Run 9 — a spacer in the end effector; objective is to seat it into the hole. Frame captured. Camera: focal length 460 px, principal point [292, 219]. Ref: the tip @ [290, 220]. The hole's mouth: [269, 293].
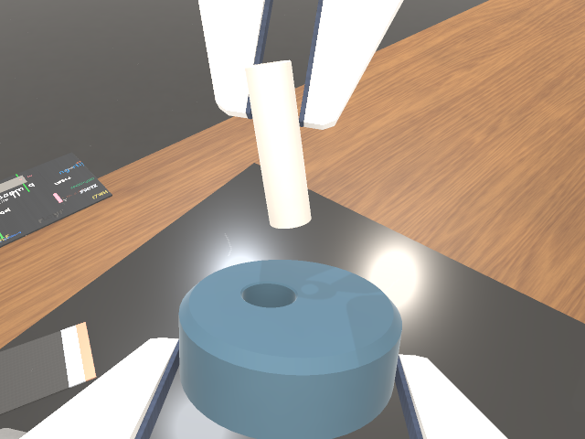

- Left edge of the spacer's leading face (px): [269, 223]
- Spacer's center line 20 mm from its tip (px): [276, 126]
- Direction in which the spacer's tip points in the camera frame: [0.13, 0.93, 0.35]
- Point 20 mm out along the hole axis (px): [273, 205]
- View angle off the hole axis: 63 deg
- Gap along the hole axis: 16 mm
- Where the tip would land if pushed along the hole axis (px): [286, 288]
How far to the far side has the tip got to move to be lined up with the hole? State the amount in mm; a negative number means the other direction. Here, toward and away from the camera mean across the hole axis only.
-3
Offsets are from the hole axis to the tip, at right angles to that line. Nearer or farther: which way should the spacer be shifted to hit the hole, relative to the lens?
Nearer
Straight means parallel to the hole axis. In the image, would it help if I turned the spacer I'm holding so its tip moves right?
No
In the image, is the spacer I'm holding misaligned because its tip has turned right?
Yes
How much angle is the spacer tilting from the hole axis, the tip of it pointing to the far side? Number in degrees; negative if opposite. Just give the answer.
3
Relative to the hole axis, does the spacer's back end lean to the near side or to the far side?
Near side
